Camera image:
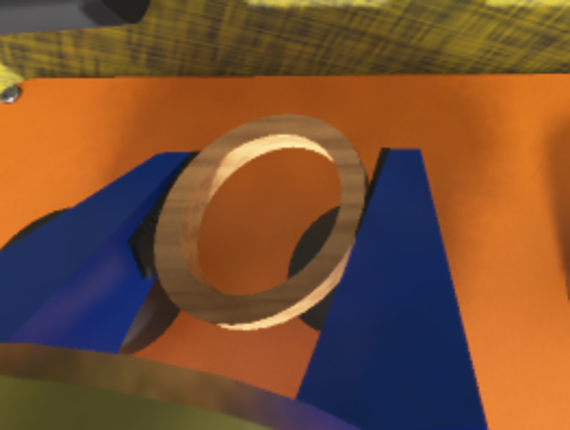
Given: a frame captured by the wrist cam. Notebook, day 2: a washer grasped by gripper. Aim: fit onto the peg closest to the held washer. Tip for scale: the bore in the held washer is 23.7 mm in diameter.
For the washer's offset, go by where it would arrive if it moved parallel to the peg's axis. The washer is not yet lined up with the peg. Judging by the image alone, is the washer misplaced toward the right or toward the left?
Toward the left
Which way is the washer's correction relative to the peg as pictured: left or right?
Right
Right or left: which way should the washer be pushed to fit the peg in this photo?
It should be pushed to the right.
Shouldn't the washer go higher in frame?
No
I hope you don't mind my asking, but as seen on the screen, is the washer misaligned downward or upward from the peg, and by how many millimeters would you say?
Upward, 3 mm
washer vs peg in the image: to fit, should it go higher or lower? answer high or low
low
